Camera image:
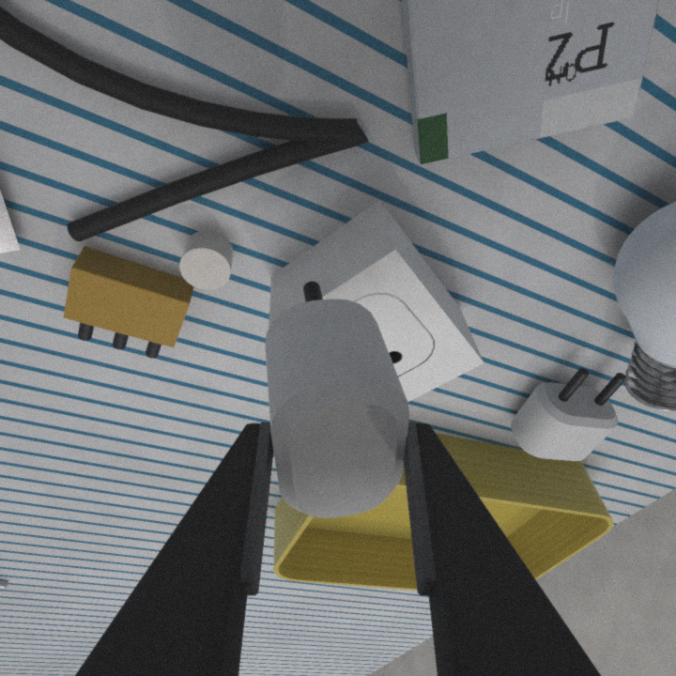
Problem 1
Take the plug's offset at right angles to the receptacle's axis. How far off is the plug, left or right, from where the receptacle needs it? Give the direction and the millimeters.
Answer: 18.0 mm left

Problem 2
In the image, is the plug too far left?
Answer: Yes

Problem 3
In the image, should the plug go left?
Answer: No

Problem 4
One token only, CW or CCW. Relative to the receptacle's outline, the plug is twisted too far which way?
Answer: CW

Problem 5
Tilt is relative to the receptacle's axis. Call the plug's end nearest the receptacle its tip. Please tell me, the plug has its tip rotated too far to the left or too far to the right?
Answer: Too far to the left.

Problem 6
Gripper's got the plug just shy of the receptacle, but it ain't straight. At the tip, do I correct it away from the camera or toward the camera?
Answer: Toward

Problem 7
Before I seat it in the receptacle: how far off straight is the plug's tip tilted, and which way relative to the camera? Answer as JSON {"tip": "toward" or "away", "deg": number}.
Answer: {"tip": "away", "deg": 3}

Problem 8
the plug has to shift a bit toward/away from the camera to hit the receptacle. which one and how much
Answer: away, 27.0 mm

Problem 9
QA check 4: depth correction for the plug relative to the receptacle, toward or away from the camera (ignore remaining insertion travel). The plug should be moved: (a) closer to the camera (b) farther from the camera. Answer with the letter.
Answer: b

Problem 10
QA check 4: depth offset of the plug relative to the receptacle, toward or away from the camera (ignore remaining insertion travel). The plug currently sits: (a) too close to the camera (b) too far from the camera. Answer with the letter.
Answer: a
